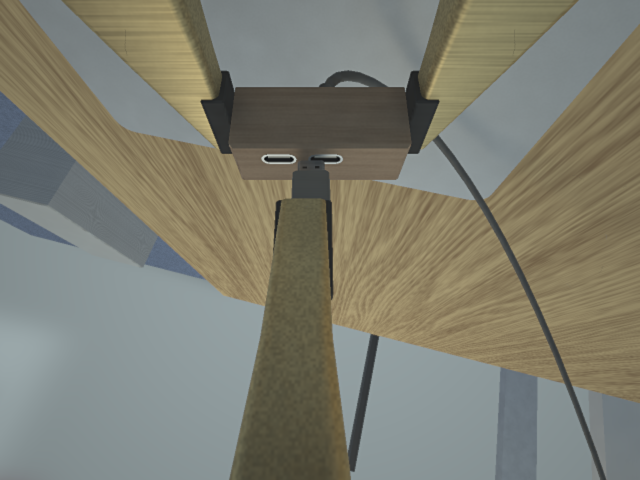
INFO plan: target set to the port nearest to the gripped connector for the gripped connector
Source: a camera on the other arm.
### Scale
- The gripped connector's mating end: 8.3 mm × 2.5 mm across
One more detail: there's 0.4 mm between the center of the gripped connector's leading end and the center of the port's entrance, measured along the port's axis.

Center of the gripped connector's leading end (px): (311, 163)
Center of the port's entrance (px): (325, 159)
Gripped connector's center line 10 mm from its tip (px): (311, 186)
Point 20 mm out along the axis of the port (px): (325, 219)
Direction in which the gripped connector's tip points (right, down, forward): [-0.02, -0.80, 0.60]
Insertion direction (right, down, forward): [0.00, -0.93, 0.38]
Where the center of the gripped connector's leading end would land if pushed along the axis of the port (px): (311, 162)

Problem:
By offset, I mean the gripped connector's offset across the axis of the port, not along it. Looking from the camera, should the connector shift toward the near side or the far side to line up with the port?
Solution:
Near side

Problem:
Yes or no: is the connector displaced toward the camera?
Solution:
No

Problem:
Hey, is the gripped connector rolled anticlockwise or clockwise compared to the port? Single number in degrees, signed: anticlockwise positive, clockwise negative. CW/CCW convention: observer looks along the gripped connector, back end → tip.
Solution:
0

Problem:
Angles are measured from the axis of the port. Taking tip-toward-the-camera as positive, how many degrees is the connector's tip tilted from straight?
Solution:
-15 degrees

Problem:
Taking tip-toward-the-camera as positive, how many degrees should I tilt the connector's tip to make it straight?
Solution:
15 degrees

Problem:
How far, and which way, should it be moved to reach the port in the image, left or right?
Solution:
4.3 mm right

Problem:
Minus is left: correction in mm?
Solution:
4.3 mm
